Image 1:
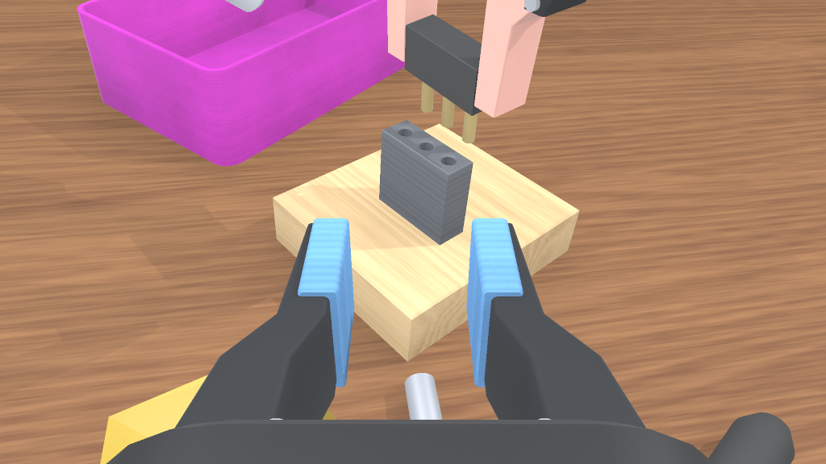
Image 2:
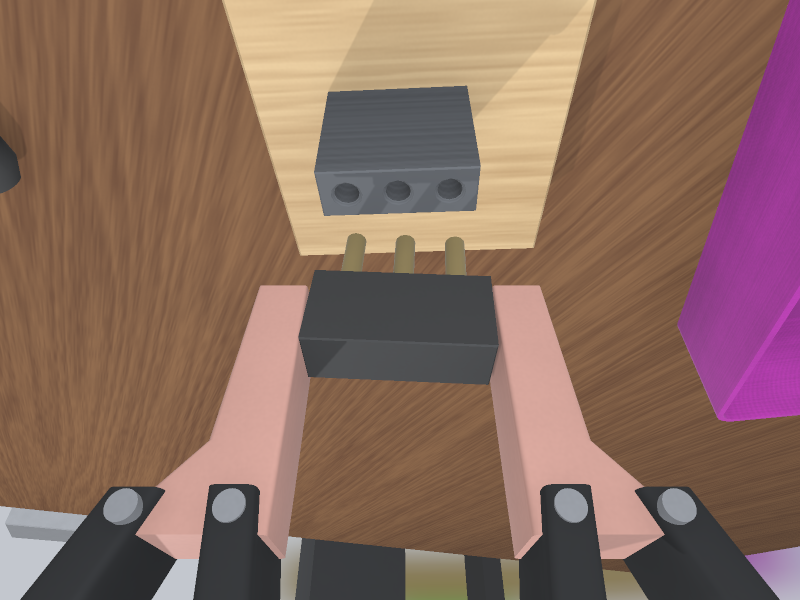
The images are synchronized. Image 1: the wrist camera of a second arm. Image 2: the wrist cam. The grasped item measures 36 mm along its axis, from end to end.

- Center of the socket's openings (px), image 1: [426, 145]
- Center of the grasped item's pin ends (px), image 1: [447, 124]
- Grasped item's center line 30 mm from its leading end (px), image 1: [452, 55]
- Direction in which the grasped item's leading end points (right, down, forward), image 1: [-0.02, 0.69, 0.72]
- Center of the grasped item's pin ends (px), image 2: [405, 242]
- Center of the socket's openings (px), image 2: [398, 193]
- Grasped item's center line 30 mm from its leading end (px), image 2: [399, 338]
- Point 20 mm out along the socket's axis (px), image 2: [398, 256]
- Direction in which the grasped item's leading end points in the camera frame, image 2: [0.05, -0.73, 0.68]
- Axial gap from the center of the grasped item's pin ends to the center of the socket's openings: 4.4 mm
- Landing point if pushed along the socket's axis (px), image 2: [405, 229]
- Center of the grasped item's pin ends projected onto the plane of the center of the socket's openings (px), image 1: [446, 133]

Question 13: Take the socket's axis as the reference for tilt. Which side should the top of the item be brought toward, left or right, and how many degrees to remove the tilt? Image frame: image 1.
Right, 2°

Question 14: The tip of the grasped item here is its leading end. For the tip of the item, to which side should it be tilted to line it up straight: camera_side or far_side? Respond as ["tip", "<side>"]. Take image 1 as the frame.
["tip", "camera_side"]

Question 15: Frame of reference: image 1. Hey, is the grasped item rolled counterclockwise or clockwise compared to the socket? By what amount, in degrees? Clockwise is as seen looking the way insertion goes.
Clockwise, 3 degrees

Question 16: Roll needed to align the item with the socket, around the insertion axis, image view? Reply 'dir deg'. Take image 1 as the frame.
ccw 3

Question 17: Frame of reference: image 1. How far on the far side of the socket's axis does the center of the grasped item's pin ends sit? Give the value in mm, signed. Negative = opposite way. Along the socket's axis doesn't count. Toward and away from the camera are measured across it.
9.4

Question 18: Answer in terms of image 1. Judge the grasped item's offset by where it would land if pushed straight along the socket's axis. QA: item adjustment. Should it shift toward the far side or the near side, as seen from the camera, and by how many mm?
Near side, 9.4 mm

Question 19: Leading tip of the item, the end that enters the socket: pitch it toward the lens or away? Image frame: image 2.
Toward the lens

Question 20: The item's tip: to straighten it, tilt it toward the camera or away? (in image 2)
Toward, by 5°.
